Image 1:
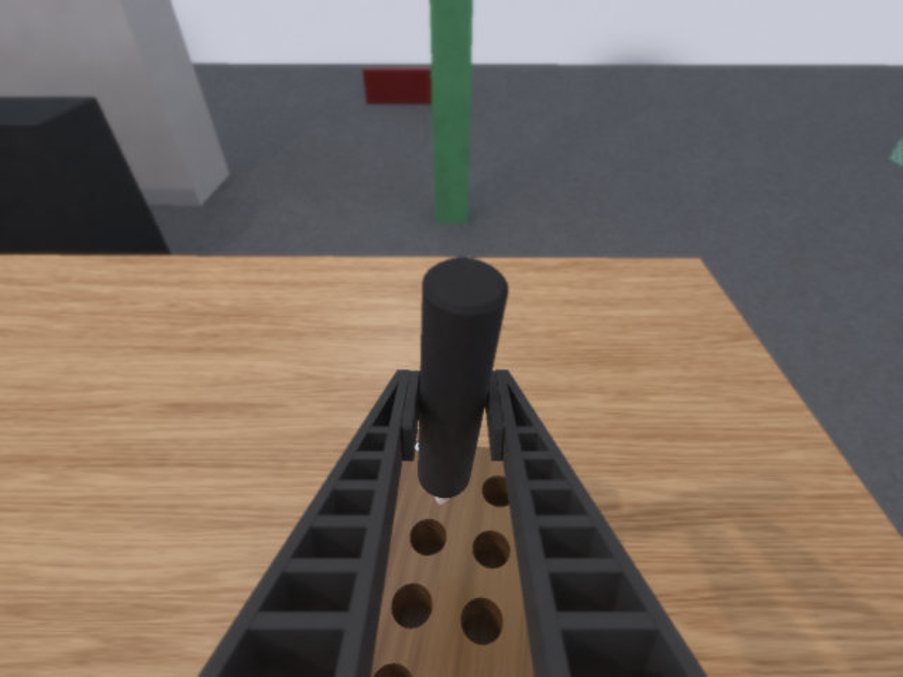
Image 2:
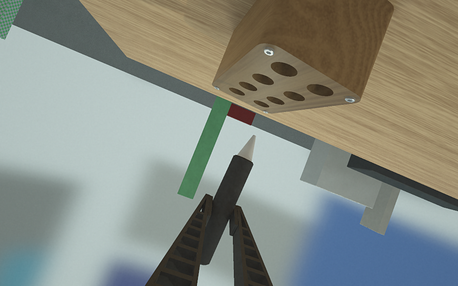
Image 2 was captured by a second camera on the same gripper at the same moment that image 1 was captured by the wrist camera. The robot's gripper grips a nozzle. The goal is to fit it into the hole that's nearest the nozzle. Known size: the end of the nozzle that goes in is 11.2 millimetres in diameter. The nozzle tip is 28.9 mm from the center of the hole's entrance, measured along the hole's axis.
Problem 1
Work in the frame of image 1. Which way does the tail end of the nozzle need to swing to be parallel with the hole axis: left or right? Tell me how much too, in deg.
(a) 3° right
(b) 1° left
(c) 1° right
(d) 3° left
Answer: d
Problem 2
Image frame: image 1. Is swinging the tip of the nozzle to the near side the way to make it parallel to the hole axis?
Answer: yes
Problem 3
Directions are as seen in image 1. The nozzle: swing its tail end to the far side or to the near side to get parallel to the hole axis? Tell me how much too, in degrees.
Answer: far side, 5°
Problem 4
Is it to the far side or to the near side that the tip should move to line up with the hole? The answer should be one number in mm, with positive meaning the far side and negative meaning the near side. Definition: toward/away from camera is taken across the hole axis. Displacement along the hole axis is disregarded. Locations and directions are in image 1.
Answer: 2.3
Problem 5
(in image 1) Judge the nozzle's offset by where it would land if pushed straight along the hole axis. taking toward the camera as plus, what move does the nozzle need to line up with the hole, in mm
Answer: -2.3 mm
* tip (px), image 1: (441, 501)
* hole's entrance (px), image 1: (428, 536)
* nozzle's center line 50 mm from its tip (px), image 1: (451, 410)
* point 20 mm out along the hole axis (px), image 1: (426, 509)
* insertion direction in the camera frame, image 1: [0.00, 0.74, 0.68]
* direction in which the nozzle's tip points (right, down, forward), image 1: [-0.07, 0.68, 0.73]
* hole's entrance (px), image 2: (275, 100)
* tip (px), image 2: (254, 135)
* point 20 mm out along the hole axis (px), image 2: (265, 126)
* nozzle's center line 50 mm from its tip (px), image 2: (224, 202)
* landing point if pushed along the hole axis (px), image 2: (269, 97)
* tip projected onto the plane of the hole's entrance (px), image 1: (442, 541)
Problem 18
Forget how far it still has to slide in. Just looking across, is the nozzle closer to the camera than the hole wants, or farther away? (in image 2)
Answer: closer
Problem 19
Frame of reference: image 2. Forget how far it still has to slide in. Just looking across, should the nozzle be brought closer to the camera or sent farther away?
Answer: farther away
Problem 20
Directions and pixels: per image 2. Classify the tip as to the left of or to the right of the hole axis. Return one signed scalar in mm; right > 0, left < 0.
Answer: -4.6
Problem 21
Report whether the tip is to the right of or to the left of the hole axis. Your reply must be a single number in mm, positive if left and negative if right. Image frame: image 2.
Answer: 4.6
